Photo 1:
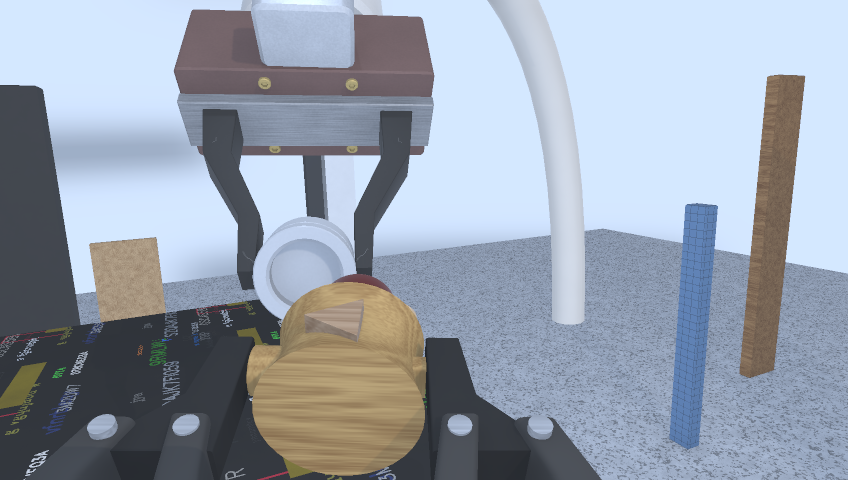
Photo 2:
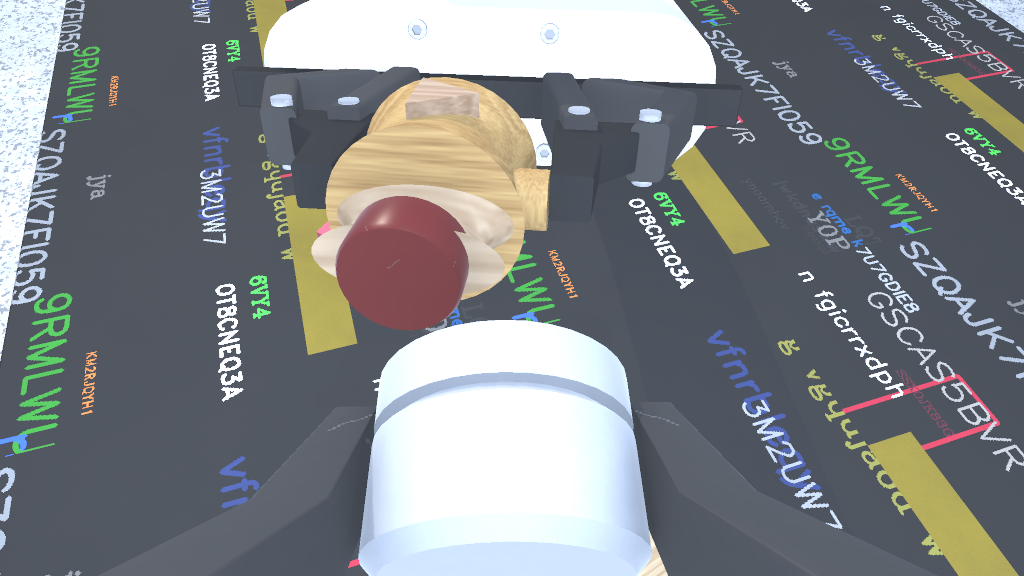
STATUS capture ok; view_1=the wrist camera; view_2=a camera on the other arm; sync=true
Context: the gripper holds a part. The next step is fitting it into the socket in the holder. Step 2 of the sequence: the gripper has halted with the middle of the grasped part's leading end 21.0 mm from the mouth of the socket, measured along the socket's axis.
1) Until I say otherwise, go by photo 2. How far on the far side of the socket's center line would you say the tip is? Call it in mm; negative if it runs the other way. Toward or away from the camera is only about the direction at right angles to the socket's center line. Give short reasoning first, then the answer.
Photo 2: tip at (397,282), socket at (503,388)
Photo 1: tip at (359,304), socket at (305,276)
Let g be the gap along the axis, d the offset away from photo 2's camera, and s the offset to the right in photo 2
s ≈ -15.9 mm
In photo 2 it looks 16.6 mm out along the axis: 0.87 g - 0.49 d - 0.05 s = 16.6
In photo 1 it looks 3.6 mm out along the axis: 0.25 g + 0.89 d + 0.38 s = 3.6
Solving: g = 21.0 mm, d = 4.9 mm
Final answer: +4.9
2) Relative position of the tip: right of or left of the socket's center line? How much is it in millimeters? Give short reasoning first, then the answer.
Tip at (397,282), socket at (503,388)
Gap along the axis ≈ 21.0 mm
Pushed straight in, it lands at (383,402)
Its miss has a component of 119.2 px left
Scale that way ≈ 7.5 px/mm
Offset = 119.2 / 7.5 = 15.9 mm
Final answer: 15.9 mm left
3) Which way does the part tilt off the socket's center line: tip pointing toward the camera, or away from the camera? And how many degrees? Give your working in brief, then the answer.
Tip at (397,282)
30 mm back along its center line: (437,191)
If it were straight, that would be at (412,154)
The difference has a component of 30.3 px away from the camera
At about 4.0 px/mm, that's 30.3 / 4.0 = 7.6 mm
Its back end leans asin(7.6 / 30) = 15° that way, so its tip points toward the camera
Final answer: 15 degrees toward
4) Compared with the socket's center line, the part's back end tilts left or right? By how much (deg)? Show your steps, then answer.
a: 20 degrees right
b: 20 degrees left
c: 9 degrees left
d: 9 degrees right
Tip at (397,282)
30 mm back along its center line: (437,191)
If it were straight, that would be at (412,154)
The difference has a component of 26.4 px right
At about 5.36 px/mm, that's 26.4 / 5.36 = 4.9 mm
Its back end leans asin(4.9 / 30) = 9° that way, so its tip points left
Final answer: d
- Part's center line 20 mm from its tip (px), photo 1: (351,347)
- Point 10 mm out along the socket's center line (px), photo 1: (302,284)
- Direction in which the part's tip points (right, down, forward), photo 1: [0.01, -0.44, 0.90]
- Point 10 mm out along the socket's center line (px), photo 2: (502,326)
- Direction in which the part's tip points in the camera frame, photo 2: [-0.12, 0.59, -0.80]
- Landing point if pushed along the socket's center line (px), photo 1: (357,284)
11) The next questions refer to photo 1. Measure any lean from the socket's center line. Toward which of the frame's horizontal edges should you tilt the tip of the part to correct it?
Toward the bottom edge
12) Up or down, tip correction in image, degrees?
Down 16°
